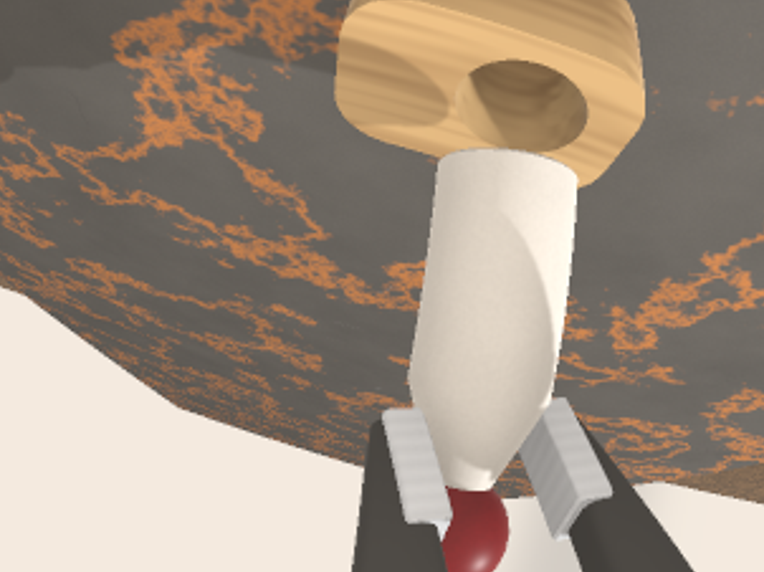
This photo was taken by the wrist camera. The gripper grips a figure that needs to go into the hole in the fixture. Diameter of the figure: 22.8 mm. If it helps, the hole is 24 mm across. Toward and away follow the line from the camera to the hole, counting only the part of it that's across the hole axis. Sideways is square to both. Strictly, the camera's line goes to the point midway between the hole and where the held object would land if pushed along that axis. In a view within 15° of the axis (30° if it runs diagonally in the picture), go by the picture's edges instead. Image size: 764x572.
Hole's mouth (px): [521, 110]
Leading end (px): [507, 170]
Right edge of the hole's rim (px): [587, 120]
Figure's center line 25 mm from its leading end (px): [489, 329]
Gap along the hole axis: 14 mm
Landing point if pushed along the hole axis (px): [514, 103]
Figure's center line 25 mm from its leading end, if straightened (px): [484, 317]
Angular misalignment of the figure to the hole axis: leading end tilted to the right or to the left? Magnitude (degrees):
2° left
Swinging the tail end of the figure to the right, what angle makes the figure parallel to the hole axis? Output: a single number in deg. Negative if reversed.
-2
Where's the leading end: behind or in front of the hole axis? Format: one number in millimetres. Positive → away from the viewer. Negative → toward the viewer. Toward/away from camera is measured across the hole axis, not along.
-2
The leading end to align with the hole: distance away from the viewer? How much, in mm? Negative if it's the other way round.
2
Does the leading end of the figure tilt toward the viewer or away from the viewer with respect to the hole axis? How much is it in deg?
19° toward
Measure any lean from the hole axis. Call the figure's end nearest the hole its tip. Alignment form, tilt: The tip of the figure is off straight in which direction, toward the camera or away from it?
The tip is off straight by 19° toward the camera.
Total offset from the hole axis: 2 mm
